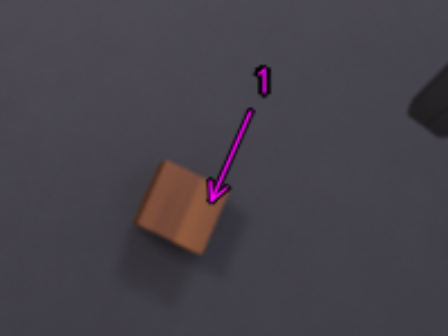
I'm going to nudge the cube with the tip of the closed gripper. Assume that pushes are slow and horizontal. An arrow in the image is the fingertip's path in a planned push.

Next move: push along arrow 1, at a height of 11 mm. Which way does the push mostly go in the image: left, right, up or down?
down

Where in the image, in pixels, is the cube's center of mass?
[179, 206]

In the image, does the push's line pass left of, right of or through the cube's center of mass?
Right of it

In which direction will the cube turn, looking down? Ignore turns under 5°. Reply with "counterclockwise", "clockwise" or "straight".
clockwise
